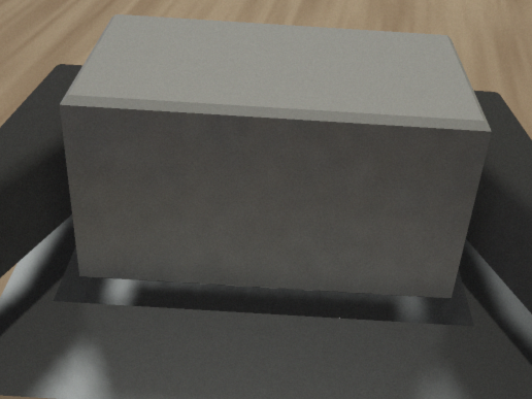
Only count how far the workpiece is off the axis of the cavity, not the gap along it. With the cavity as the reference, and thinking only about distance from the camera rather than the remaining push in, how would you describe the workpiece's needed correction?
Closer to the camera

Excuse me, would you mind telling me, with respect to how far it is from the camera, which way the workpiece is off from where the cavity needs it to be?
Too far from the camera
